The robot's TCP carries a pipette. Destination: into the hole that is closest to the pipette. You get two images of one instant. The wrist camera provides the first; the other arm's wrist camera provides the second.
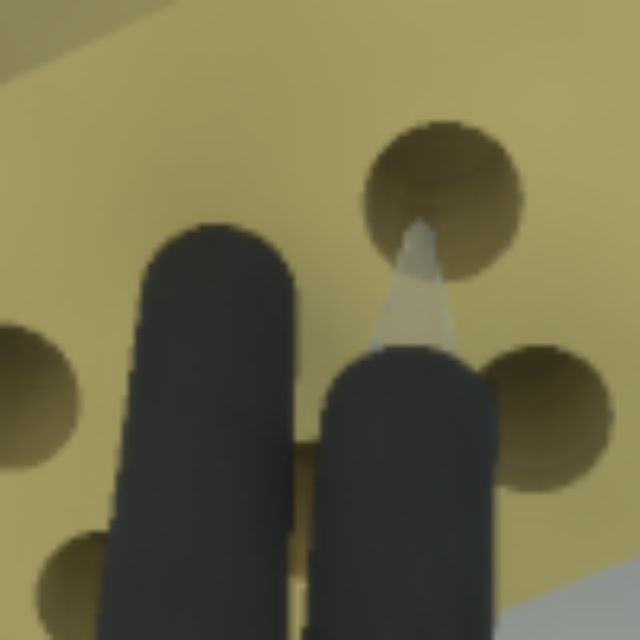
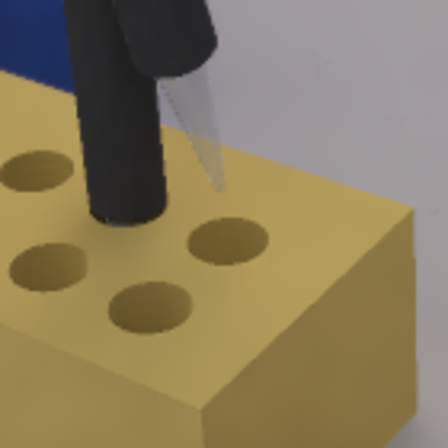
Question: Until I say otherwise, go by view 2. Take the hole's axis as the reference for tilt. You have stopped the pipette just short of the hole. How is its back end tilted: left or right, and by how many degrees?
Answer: Left, 11°

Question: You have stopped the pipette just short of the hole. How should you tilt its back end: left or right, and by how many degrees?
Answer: Right, 11°

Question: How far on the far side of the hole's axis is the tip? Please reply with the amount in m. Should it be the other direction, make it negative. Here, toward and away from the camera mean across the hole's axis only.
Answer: 0.0017

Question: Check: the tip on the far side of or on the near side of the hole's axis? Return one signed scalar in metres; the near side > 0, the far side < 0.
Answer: -0.0017
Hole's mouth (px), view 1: [442, 203]
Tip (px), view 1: [419, 231]
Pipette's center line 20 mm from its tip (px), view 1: [409, 413]
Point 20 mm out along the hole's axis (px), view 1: [452, 318]
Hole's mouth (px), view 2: [227, 241]
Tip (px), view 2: [221, 189]
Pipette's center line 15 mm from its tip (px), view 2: [189, 91]
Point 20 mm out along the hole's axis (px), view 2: [216, 103]
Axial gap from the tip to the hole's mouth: 0.0067 m
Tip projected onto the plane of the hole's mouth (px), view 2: [224, 233]
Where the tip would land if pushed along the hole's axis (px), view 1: [416, 195]

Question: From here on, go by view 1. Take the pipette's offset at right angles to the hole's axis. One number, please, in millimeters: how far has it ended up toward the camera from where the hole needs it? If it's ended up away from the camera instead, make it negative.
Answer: +0.7 mm

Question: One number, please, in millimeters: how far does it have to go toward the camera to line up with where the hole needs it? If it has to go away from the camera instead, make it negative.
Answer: -0.7 mm

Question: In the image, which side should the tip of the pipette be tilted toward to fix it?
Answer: Left
